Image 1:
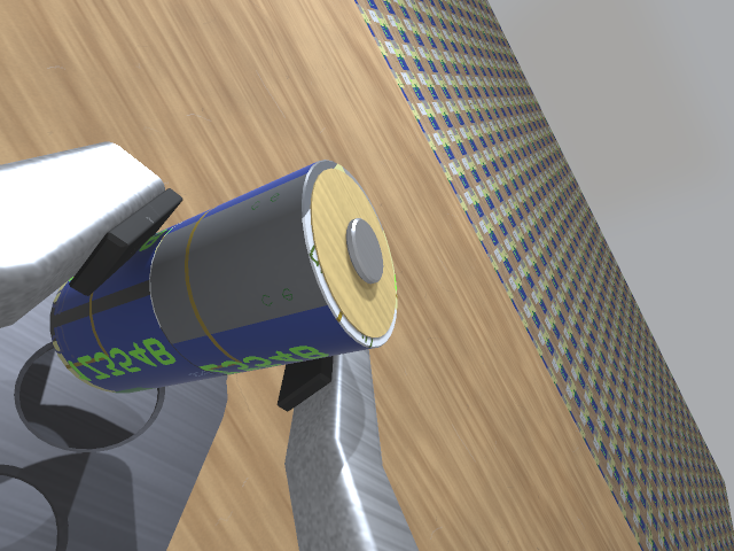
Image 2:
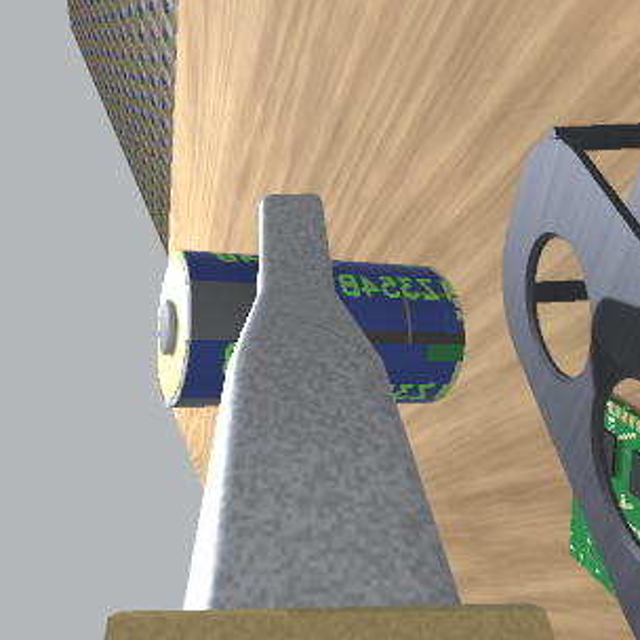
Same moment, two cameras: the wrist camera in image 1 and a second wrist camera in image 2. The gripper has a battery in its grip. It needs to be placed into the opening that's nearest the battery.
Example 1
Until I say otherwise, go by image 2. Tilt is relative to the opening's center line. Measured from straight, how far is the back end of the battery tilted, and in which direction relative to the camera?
21°, toward the camera
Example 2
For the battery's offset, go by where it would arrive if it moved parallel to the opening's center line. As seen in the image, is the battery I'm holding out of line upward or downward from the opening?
downward
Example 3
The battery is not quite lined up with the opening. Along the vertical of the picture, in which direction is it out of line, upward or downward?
Downward
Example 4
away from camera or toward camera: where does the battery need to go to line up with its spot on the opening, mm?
toward camera, 2 mm
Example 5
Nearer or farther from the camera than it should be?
farther
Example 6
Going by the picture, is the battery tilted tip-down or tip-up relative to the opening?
tip-down
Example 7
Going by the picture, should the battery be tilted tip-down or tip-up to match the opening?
tip-up
